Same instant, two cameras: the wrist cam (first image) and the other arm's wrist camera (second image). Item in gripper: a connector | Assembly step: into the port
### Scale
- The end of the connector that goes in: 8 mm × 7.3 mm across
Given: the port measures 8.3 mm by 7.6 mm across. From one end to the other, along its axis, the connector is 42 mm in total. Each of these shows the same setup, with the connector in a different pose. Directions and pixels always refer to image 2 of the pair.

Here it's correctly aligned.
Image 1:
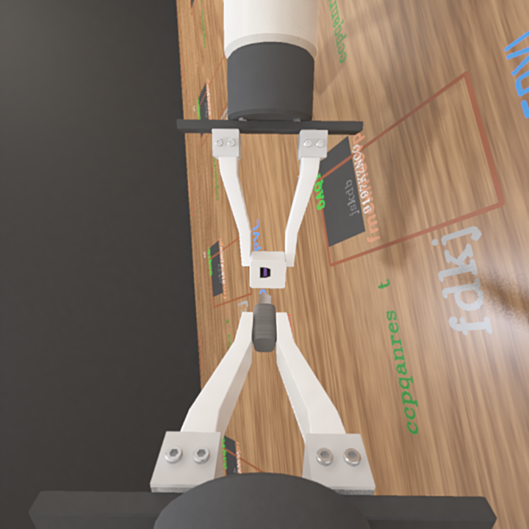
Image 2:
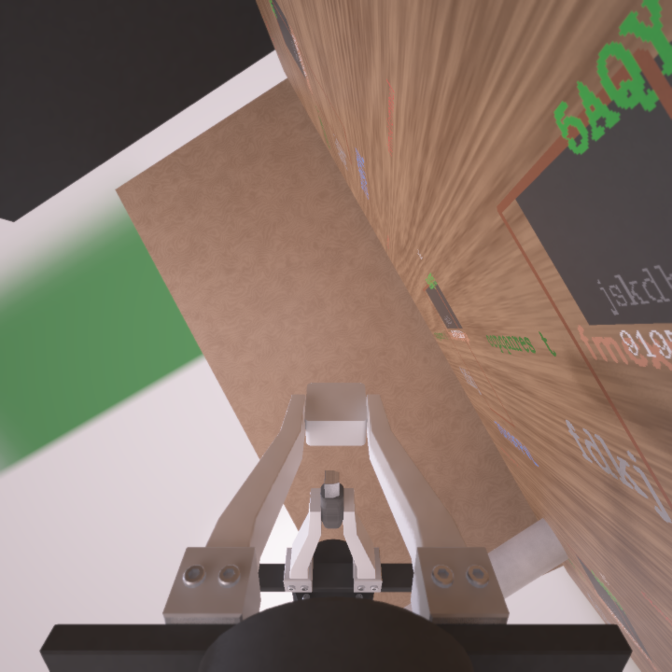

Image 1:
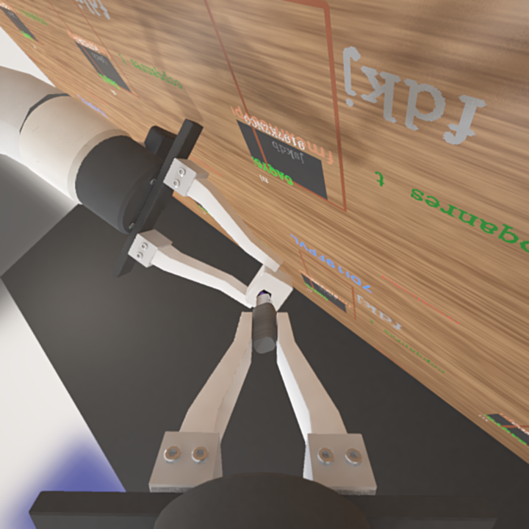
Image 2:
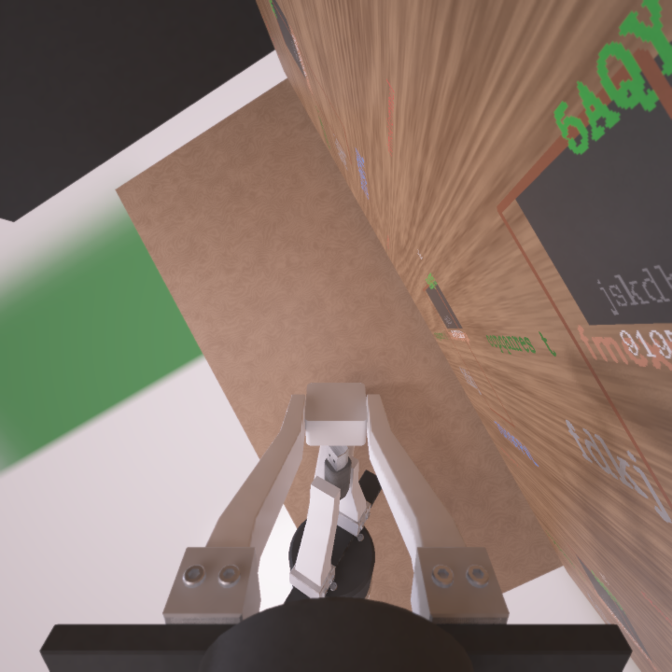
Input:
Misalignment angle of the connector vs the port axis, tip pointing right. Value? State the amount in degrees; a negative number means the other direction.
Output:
1

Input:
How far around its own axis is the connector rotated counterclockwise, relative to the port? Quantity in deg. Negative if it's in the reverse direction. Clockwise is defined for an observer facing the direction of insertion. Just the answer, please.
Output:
-34

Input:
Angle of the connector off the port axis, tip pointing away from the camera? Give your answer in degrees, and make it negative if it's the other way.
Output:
-4

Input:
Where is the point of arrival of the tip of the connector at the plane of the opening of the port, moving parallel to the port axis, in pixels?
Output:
(338, 431)

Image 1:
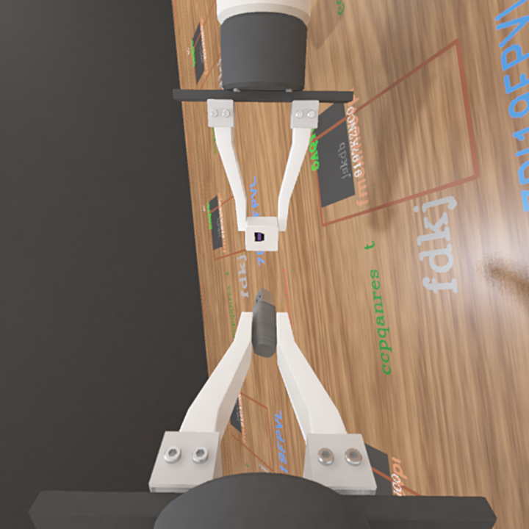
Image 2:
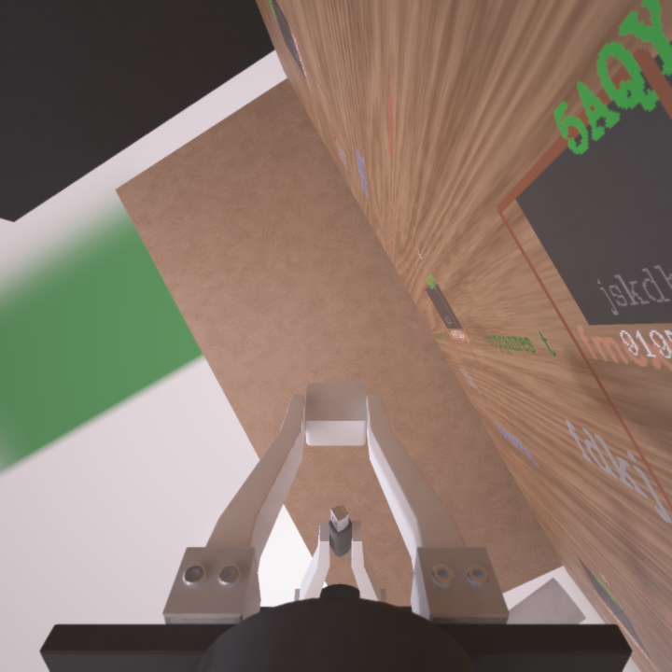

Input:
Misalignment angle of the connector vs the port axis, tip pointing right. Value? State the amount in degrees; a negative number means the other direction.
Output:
-1

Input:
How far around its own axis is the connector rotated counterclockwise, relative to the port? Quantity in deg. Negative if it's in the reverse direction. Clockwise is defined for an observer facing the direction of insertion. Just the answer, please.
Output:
-29

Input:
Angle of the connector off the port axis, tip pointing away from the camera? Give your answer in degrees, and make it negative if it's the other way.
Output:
-1

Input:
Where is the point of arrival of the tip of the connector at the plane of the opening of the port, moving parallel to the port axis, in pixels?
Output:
(340, 429)

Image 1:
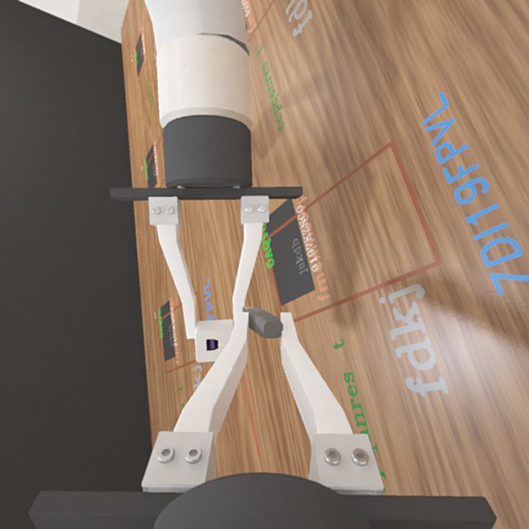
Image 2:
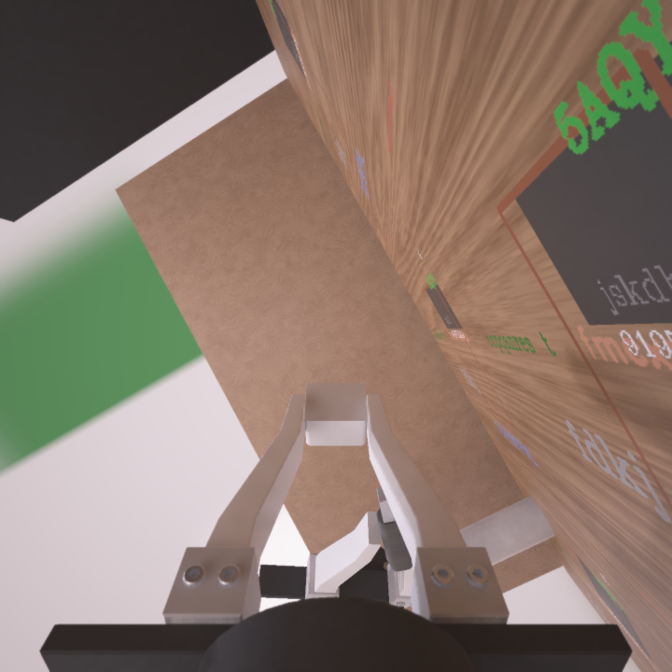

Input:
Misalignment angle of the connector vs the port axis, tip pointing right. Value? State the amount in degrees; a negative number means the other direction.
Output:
-13

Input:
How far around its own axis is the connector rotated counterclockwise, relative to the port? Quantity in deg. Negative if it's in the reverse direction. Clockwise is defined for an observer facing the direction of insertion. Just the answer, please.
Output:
-4

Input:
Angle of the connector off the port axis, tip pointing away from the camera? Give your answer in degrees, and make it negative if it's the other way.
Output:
12

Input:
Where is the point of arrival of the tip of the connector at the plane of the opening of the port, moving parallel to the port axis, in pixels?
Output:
(388, 479)

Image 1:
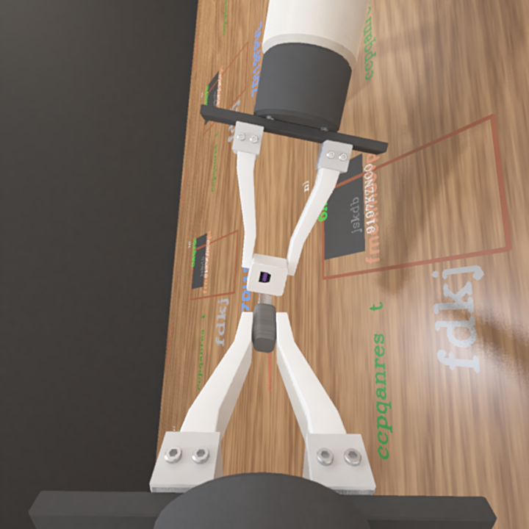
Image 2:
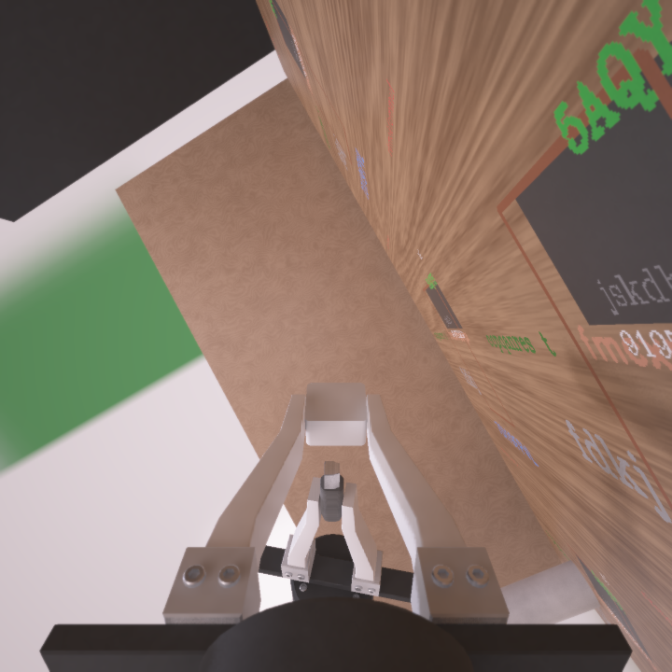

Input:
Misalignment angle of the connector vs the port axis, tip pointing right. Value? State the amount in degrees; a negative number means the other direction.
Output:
0

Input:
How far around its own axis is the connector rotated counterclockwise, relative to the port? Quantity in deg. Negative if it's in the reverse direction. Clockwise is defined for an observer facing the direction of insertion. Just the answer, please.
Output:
0

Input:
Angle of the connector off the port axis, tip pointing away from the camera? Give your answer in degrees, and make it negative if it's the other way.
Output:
0

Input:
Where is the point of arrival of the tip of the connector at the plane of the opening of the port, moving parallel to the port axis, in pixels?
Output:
(331, 428)
